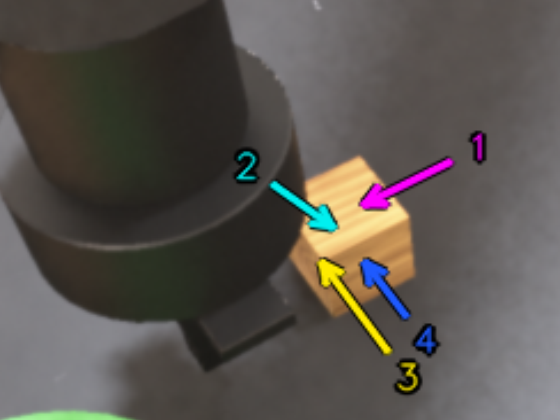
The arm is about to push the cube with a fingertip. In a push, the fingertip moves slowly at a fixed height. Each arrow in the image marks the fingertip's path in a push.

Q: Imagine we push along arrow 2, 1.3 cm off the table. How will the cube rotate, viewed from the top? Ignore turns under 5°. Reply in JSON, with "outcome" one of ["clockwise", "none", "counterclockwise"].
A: {"outcome": "none"}
